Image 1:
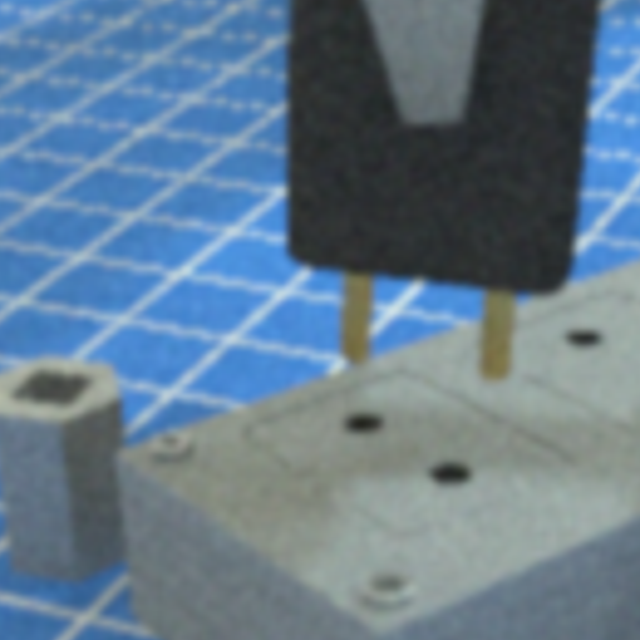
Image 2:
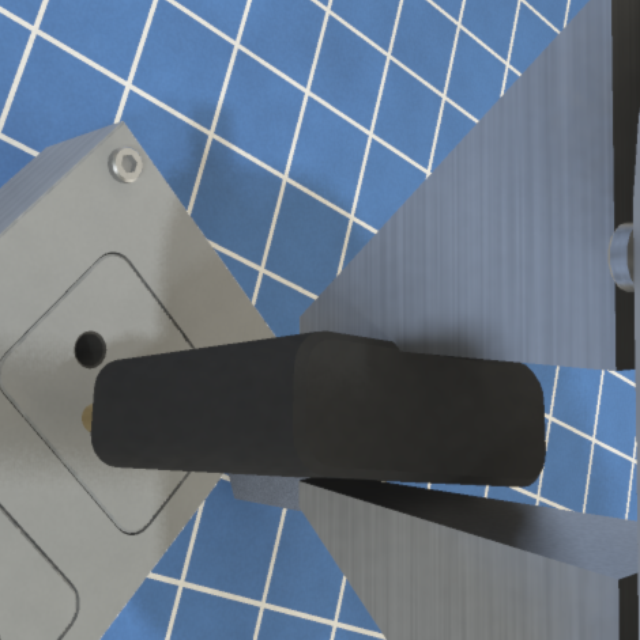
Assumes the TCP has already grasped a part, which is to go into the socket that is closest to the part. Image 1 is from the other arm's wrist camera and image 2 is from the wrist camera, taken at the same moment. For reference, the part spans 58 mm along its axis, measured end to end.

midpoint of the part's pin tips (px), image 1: [424, 366]
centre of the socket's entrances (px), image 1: [405, 448]
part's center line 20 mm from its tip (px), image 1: [431, 231]
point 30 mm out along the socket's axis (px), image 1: [404, 240]
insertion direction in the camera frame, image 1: [0.02, 0.82, 0.57]
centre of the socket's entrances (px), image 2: [124, 392]
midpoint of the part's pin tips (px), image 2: [148, 422]
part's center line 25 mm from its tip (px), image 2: [246, 419]
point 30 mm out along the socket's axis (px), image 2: [242, 399]
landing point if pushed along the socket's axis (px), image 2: [112, 419]
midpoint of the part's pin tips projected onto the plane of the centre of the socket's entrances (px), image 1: [424, 433]
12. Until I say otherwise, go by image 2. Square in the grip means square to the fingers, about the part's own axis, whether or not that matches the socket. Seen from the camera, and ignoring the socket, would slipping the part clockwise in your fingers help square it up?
No
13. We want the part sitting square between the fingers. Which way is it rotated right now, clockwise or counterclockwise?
Right now it's rotated clockwise, by 8°.
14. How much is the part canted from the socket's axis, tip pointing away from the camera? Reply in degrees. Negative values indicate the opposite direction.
3
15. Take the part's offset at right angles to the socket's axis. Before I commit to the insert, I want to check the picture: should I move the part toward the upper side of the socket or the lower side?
Move it toward the upper side in the picture.
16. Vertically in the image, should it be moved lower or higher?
Higher
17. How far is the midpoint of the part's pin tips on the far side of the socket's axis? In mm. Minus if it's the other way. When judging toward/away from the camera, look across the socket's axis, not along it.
-1.8
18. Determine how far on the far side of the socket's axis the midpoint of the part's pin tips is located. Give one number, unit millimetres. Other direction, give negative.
-1.8
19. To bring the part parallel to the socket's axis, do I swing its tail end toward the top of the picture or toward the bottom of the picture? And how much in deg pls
4° down
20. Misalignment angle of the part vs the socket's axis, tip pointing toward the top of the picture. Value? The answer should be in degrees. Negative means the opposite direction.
-4
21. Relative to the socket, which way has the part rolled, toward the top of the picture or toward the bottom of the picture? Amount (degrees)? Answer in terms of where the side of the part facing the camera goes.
40° down
